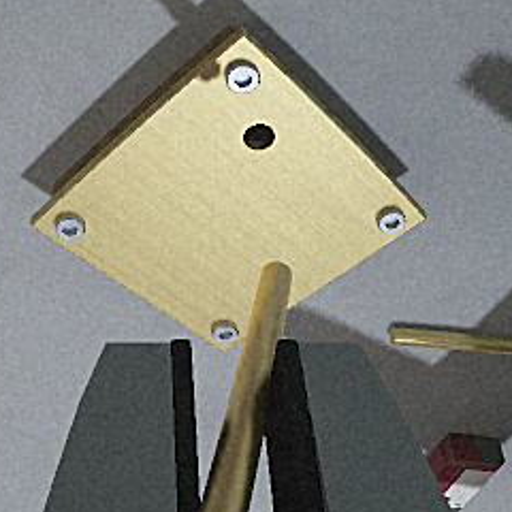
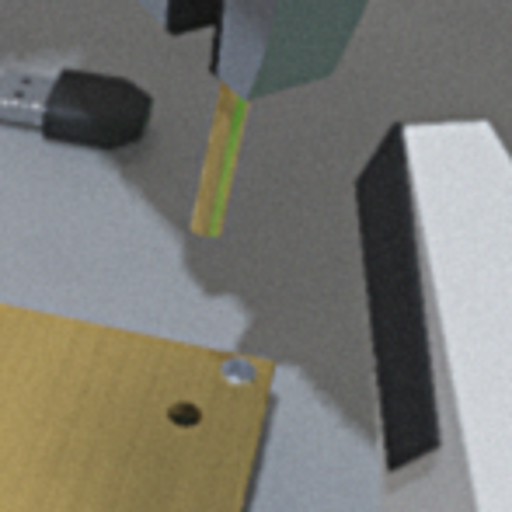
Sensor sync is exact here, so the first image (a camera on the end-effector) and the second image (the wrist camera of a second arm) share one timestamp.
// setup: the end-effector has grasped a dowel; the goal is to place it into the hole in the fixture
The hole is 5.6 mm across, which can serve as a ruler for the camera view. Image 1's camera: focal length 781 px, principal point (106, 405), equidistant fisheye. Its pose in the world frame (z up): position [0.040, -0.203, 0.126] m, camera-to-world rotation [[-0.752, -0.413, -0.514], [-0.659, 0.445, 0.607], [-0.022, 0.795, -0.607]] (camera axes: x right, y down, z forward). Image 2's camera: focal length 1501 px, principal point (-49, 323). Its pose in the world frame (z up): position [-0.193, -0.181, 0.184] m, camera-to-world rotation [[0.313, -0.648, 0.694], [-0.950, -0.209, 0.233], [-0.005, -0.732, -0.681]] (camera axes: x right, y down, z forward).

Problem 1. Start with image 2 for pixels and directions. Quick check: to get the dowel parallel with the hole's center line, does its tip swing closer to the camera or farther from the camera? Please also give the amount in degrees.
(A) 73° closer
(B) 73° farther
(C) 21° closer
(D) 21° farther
D

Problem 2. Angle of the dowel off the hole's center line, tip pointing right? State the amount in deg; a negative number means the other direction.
-4

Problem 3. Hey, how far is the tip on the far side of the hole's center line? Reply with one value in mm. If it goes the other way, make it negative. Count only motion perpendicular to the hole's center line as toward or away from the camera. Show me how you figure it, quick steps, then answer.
Image 2: tip at (205, 231), hole at (185, 414)
Image 1: tip at (276, 275), hole at (259, 137)
Let g be the gap along the axis, d the offset away from image 2's camera, and s the offset to the right in image 2
s ≈ -0.8 mm
In image 2 it looks 26.3 mm out along the axis: 0.7 g + 0.72 d = 26.3
In image 1 it looks 19.2 mm out along the axis: 0.56 g - 0.66 d - 0.5 s = 19.2
Solving: g = 35.7 mm, d = 1.8 mm
Final answer: 1.8
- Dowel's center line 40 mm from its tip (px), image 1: (235, 460)
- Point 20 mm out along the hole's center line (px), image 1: (275, 208)
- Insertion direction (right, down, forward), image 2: [0.01, 0.73, 0.68]
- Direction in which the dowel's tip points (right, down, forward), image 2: [-0.13, 0.91, 0.39]
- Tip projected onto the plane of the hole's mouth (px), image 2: (181, 405)
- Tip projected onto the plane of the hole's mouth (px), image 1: (248, 134)
